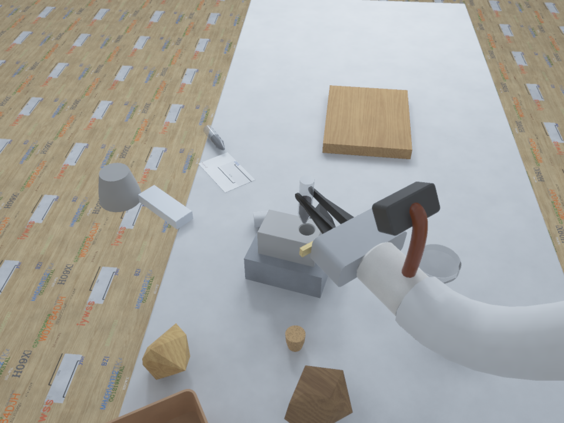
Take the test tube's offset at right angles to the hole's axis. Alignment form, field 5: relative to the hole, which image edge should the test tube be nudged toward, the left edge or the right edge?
Right edge

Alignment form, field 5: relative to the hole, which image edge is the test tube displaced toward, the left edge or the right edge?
Left edge

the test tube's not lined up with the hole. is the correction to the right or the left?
to the right

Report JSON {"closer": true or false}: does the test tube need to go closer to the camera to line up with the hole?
{"closer": false}

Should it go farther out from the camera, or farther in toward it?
Farther out from the camera, 3.8 mm.

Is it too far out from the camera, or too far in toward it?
Too far in toward the camera, 3.8 mm.
